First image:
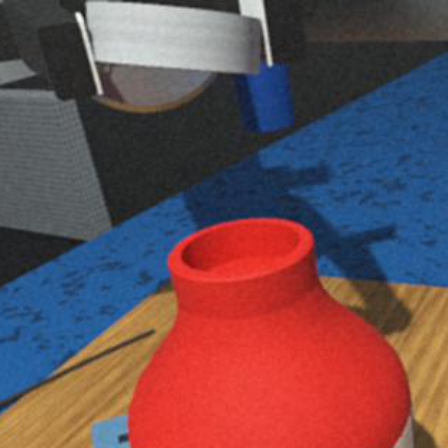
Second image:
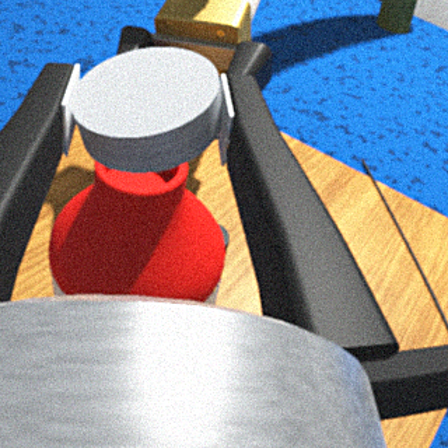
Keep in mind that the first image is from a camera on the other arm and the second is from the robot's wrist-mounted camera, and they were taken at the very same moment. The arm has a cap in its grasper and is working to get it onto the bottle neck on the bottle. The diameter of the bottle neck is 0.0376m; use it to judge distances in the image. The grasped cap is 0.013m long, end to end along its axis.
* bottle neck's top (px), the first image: (240, 245)
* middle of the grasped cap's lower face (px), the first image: (176, 67)
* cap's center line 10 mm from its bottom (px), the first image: (176, 25)
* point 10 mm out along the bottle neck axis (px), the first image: (233, 209)
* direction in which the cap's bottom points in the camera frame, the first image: [-0.08, 0.93, 0.36]
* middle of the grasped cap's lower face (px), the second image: (151, 122)
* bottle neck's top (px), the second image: (141, 163)
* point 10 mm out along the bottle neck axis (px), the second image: (142, 142)
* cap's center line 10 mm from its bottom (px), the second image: (145, 96)
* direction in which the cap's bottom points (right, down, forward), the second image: [0.13, 0.78, 0.62]
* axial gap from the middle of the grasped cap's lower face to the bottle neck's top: 40 mm
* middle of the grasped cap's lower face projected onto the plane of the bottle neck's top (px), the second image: (145, 217)
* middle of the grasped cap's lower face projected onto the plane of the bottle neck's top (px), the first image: (207, 210)
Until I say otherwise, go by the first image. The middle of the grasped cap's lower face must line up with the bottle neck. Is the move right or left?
right
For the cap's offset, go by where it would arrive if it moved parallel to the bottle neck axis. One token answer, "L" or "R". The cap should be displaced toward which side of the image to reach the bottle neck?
R
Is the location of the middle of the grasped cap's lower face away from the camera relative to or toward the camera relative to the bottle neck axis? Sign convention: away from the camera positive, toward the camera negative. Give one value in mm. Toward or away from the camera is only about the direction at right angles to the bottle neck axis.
30
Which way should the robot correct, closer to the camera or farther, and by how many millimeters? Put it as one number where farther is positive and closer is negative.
-30 mm
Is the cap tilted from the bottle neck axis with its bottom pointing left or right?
left
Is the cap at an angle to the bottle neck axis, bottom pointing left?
yes
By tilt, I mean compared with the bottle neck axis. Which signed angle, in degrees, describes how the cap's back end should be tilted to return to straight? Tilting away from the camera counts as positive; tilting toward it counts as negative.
-7.8°
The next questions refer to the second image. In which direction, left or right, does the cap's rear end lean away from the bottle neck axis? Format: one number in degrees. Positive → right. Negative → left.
-12.9
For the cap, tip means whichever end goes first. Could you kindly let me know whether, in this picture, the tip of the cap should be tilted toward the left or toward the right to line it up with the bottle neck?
The tip should be tilted toward the left.
